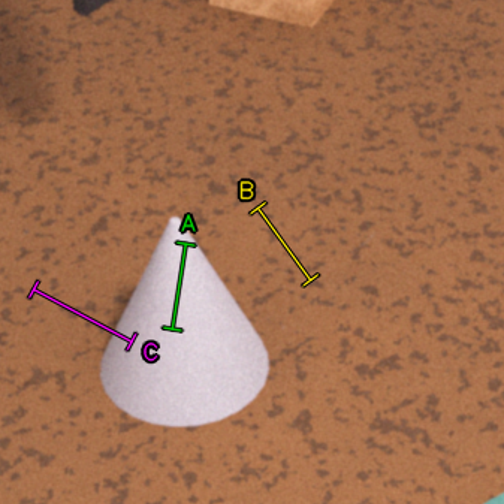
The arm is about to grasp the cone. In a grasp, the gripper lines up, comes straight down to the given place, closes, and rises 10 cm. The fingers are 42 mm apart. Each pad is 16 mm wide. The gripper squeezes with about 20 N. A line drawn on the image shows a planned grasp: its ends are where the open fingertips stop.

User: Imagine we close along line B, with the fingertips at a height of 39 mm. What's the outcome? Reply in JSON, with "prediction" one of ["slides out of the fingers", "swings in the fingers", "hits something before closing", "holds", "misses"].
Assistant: {"prediction": "misses"}
